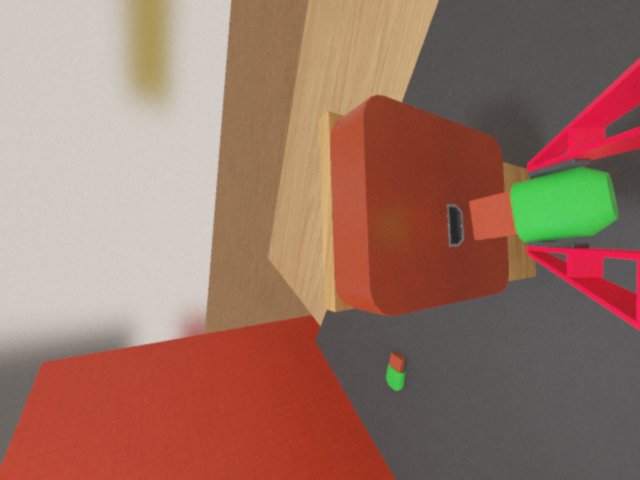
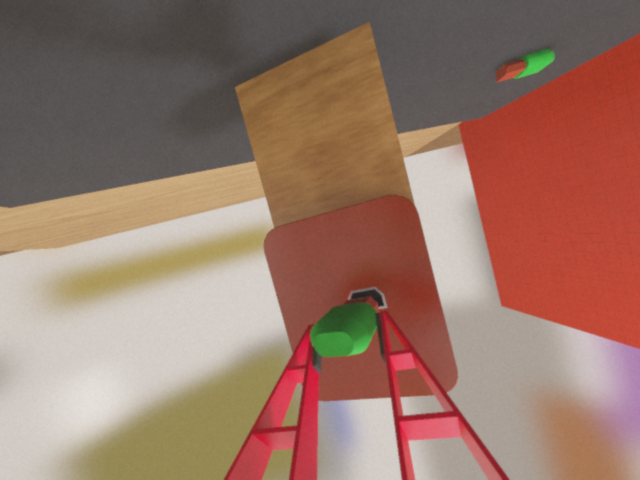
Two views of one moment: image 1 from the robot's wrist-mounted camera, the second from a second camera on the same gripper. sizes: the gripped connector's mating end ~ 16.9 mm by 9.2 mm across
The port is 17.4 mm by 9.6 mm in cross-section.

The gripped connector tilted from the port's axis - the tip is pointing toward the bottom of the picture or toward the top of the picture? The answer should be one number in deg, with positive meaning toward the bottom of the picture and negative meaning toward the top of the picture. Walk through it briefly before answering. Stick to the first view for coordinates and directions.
Tip at (476, 220)
30 mm back along its center line: (564, 204)
If it were straight, that would be at (563, 211)
The difference has a component of 6.9 px toward the top of the picture
At about 2.85 px/mm, that's 6.9 / 2.85 = 2.4 mm
Its rear end leans asin(2.4 / 30) = 5° that way, so its tip points toward the bottom of the picture
Final answer: +5
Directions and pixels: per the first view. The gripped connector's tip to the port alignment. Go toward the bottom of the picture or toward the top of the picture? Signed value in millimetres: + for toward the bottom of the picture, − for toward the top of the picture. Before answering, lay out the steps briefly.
Tip at (476, 220), port at (455, 225)
Gap along the axis ≈ 9.7 mm
Pushed straight in, it lands at (455, 223)
Its miss has a component of 2.3 px toward the top of the picture
Scale that way ≈ 2.13 px/mm
Offset = 2.3 / 2.13 = 1.1 mm
Final answer: +1.1
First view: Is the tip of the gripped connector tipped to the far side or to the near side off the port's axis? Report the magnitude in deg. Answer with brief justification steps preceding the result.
Tip at (476, 220)
30 mm back along its center line: (564, 204)
If it were straight, that would be at (563, 211)
The difference has a component of 1.8 px to the far side
At about 1.06 px/mm, that's 1.8 / 1.06 = 1.7 mm
Its rear end leans asin(1.7 / 30) = 3° that way, so its tip points to the near side
Final answer: near side, 3°
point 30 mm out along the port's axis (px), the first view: (530, 217)
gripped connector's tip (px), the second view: (361, 306)
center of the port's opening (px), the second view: (365, 299)
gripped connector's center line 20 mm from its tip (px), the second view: (350, 321)
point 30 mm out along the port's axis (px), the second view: (356, 323)
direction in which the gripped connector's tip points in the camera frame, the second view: [0.37, -0.10, 0.92]
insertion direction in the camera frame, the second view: [0.28, -0.13, 0.95]
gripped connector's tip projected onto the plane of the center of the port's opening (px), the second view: (363, 300)
